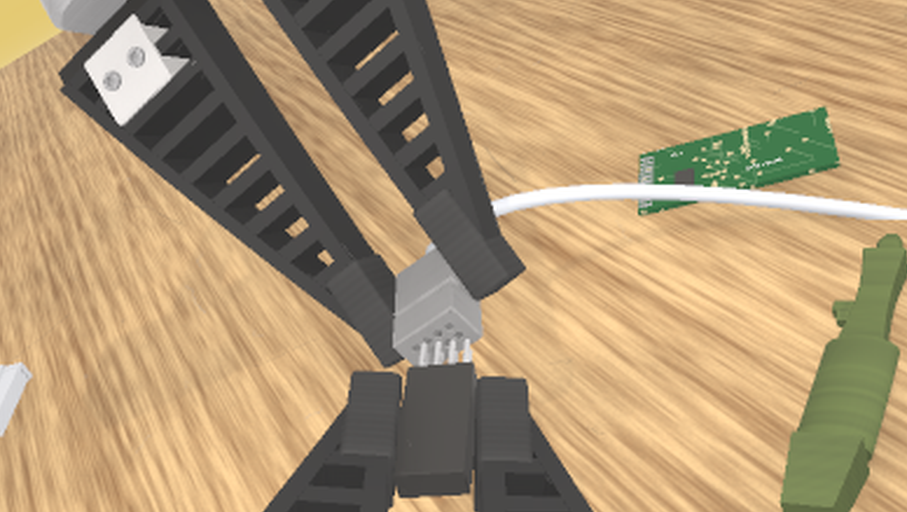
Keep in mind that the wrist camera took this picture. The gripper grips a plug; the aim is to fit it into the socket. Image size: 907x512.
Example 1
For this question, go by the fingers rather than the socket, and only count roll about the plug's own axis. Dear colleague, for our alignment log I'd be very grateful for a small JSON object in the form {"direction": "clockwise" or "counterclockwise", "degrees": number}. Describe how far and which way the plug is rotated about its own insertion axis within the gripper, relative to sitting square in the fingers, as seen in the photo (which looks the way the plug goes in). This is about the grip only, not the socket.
{"direction": "counterclockwise", "degrees": 13}
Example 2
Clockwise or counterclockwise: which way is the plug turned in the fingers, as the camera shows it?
counterclockwise
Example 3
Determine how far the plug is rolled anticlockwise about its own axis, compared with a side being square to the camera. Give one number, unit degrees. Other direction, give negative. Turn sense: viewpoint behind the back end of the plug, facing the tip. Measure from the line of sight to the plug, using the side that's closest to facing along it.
15
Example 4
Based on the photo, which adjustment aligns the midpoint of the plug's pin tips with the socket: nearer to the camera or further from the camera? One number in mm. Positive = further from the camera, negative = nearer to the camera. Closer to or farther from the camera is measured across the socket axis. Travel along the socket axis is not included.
0
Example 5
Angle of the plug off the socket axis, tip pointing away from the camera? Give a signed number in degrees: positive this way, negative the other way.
-4
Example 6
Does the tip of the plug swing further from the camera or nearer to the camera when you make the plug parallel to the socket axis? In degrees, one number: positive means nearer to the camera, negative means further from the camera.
-4
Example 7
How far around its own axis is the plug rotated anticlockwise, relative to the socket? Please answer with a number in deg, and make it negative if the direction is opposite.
-29
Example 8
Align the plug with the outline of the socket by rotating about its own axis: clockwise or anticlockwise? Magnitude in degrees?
Anticlockwise, 29°
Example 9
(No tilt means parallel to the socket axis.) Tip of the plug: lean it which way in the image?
Left
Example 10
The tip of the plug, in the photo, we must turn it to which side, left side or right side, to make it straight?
left
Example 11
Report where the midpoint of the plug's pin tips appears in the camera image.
[447, 348]
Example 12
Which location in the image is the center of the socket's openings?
[437, 342]
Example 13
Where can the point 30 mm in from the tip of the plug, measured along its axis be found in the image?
[431, 477]
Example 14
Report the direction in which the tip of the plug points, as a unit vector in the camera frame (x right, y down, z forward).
[0.10, -0.41, 0.91]
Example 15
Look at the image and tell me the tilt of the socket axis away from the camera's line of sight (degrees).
38°
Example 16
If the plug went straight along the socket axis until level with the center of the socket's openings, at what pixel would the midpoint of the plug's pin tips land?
[447, 344]
